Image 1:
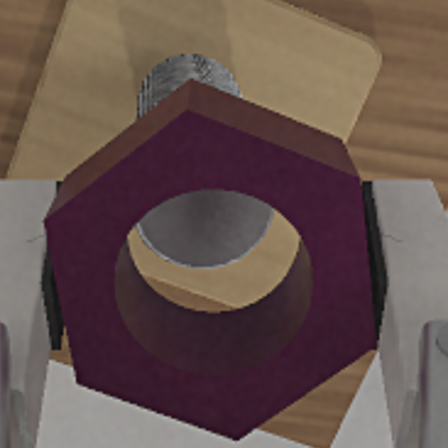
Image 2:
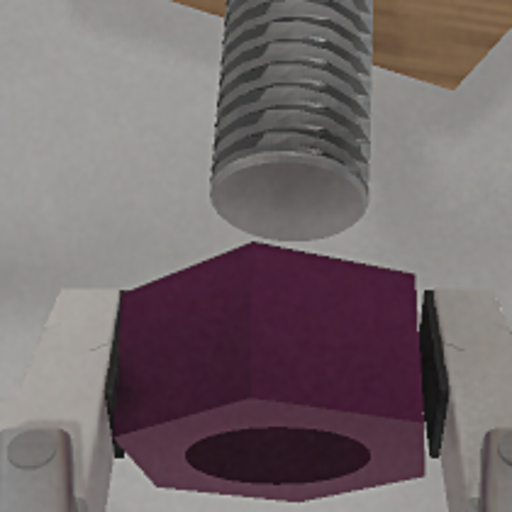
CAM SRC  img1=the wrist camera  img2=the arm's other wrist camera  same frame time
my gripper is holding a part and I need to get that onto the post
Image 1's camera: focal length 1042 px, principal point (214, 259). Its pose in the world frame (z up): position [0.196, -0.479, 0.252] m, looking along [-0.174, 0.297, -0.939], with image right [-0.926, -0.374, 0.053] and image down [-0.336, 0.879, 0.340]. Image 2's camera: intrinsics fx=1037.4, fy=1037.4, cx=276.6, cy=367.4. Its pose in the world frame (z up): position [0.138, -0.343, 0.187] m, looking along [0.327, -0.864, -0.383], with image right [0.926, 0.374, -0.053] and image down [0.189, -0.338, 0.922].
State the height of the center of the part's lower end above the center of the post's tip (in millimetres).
15 mm

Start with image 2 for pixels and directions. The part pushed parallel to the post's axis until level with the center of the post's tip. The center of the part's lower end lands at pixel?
(284, 207)

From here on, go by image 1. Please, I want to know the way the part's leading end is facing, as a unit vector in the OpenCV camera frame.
[0.00, -0.34, 0.94]

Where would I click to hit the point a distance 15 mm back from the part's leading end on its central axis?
(213, 278)

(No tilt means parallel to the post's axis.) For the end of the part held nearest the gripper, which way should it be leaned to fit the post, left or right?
right

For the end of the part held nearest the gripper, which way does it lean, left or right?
left

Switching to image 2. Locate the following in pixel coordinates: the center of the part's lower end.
(277, 318)

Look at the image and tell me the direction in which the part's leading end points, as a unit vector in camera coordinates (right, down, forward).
[0.00, -0.92, 0.39]

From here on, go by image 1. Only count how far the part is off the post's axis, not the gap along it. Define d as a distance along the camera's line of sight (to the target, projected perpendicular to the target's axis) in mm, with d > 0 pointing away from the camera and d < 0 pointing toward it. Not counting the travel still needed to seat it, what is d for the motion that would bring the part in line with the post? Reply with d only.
1

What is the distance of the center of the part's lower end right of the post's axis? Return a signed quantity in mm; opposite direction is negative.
1

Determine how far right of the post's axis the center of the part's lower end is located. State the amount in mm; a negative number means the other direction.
1

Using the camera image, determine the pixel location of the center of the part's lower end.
(213, 232)

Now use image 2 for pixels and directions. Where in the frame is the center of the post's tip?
(288, 204)

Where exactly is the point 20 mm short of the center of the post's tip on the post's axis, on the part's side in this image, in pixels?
(280, 356)

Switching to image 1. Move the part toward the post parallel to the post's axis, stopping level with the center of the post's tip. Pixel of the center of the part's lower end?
(207, 196)

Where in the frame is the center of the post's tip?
(203, 202)

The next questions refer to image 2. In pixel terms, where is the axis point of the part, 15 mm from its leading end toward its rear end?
(277, 440)

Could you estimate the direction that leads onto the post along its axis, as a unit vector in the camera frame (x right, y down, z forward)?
[0.05, -0.92, 0.38]
